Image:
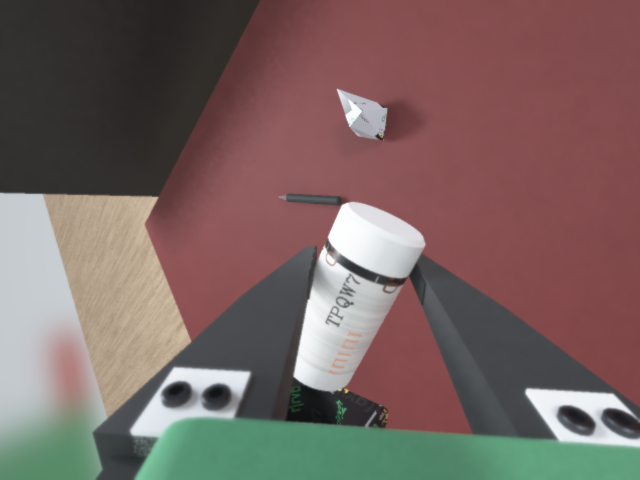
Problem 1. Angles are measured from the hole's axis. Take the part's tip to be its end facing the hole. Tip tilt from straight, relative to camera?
7° away from the camera.

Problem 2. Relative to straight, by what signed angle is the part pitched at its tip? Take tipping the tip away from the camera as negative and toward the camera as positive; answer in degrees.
-7°

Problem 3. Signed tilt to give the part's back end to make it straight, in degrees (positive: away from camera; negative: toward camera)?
+7°

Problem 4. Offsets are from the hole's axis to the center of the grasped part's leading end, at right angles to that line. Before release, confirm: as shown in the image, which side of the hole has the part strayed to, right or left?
Right

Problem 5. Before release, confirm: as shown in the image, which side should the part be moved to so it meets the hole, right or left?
Left

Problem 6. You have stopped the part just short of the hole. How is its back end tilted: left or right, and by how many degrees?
Right, 21°

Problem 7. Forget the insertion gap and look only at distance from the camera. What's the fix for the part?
Move it away from the camera.
